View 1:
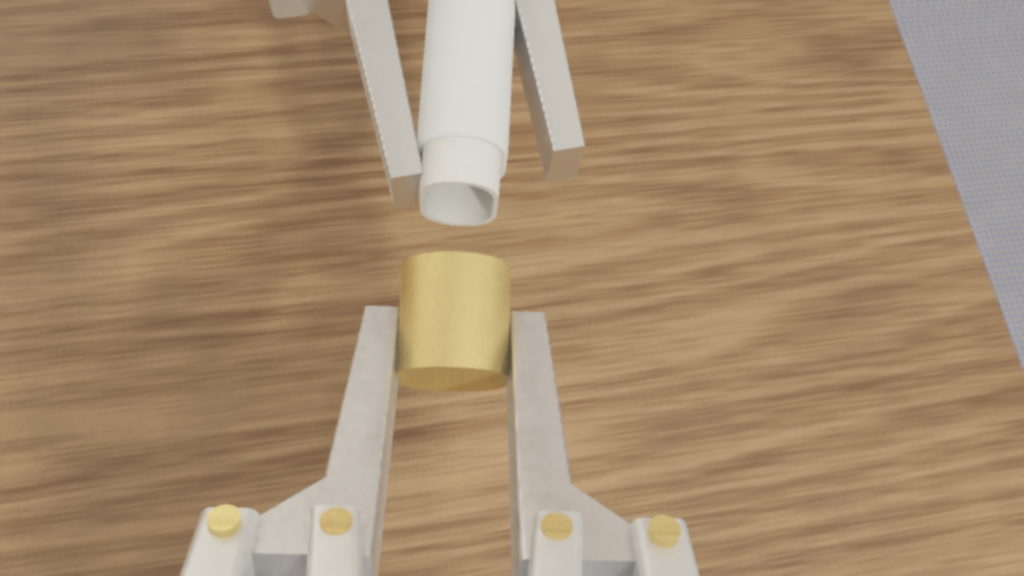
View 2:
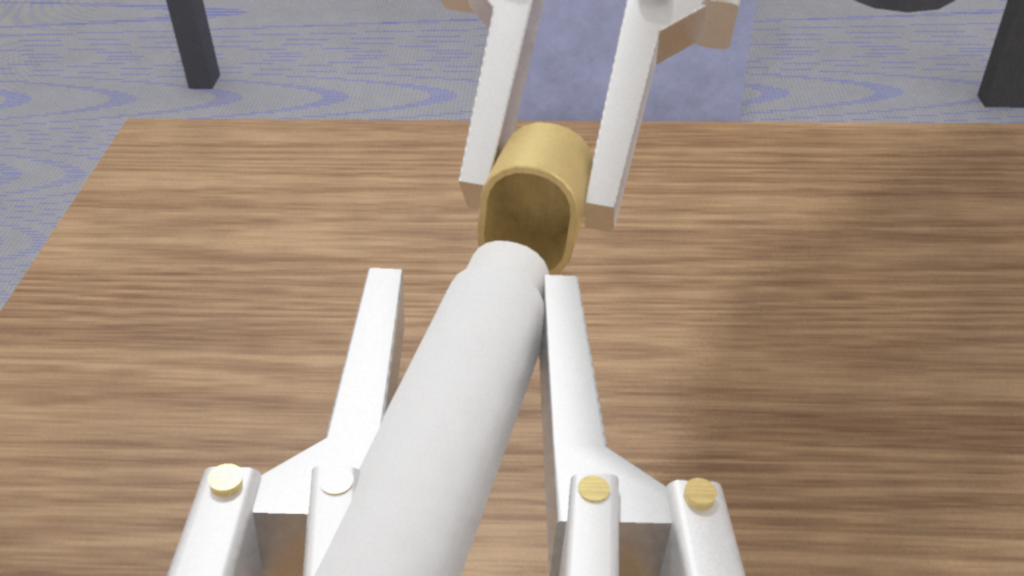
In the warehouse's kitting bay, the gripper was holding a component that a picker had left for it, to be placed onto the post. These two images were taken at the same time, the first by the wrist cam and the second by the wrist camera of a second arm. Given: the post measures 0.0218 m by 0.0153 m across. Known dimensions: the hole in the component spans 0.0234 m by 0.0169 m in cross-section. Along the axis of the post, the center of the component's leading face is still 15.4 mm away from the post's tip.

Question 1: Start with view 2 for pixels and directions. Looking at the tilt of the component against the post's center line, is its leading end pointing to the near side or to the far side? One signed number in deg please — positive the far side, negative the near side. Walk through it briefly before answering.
Leading end at (526, 225)
20 mm back along its center line: (545, 180)
If it were straight, that would be at (548, 175)
The difference has a component of 5.3 px to the far side
At about 3.9 px/mm, that's 5.3 / 3.9 = 1.4 mm
Its tail end leans asin(1.4 / 20) = 4° that way, so its leading end points to the near side
=> -4
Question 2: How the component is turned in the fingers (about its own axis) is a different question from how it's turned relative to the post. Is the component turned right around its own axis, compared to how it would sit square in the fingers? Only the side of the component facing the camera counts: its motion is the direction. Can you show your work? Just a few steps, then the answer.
Across its leading end, its midline runs from (478, 215) to (575, 235)
Square in the fingers, that would run from (478, 217) to (575, 234)
So it's rolled about 2° right
=> Yes
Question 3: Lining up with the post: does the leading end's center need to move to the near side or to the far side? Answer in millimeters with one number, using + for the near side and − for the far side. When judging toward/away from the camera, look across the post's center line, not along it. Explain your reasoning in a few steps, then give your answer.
View 2: leading end at (526, 225), post at (508, 288)
View 1: leading end at (456, 271), post at (458, 204)
Let g be the gap along the axis, d the offset away from view 2's camera, and s the offset to the right in view 2
s ≈ -1.7 mm
In view 2 it looks 13.0 mm out along the axis: 0.64 g - 0.77 d - 0.01 s = 13.0
In view 1 it looks 12.4 mm out along the axis: 0.92 g + 0.38 d + 0.11 s = 12.4
Solving: g = 15.4 mm, d = -4.1 mm
=> -4.1
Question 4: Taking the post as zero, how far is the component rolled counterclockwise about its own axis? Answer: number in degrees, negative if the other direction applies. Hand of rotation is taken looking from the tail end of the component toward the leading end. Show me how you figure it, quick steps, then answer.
Across its leading end, its midline runs from (478, 215) to (575, 235)
Matched to the post, that would run from (478, 217) to (575, 234)
So it's rolled about 2° counterclockwise
=> +2
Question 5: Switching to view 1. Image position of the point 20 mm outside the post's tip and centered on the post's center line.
(452, 301)
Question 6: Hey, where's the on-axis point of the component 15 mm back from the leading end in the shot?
(453, 350)
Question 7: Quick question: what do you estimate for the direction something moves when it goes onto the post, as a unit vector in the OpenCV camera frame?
[0.04, -0.94, 0.33]
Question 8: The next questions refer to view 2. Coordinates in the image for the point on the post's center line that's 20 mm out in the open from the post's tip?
(533, 231)
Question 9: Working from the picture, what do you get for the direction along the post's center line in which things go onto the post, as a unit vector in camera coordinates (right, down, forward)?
[-0.24, 0.58, -0.77]
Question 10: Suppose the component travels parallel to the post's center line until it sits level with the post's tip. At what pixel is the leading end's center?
(507, 269)
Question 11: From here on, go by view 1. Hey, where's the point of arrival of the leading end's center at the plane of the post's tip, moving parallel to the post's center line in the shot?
(462, 196)
